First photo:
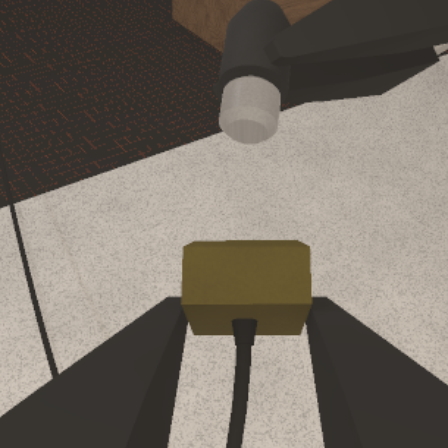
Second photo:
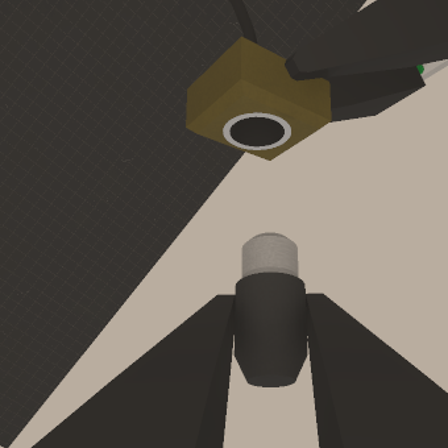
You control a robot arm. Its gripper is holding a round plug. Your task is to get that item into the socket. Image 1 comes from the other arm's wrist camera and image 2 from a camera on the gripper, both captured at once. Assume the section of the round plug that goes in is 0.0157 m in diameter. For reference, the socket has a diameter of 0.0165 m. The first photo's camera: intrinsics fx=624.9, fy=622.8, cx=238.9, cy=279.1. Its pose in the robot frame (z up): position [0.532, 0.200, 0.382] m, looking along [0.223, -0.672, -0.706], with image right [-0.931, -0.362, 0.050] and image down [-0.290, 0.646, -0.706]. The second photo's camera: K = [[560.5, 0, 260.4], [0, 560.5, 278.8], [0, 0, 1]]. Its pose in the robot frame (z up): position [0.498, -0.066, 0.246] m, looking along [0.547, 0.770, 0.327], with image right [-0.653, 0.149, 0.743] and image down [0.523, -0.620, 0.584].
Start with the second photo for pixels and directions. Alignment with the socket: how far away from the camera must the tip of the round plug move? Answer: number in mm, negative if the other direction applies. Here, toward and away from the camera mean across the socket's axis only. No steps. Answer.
-1.8
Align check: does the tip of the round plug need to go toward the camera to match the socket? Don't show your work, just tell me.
yes
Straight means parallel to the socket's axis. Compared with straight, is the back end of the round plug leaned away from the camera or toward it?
Toward the camera
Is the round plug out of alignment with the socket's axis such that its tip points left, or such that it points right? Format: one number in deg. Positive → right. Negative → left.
0
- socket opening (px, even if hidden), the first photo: [244, 259]
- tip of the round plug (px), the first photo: [247, 132]
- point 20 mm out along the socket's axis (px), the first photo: [244, 187]
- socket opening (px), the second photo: [257, 132]
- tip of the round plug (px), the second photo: [269, 242]
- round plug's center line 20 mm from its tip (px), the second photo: [270, 307]
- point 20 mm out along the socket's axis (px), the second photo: [257, 193]
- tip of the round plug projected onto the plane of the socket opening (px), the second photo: [268, 135]
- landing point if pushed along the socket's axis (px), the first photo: [247, 254]
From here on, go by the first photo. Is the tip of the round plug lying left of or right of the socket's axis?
right
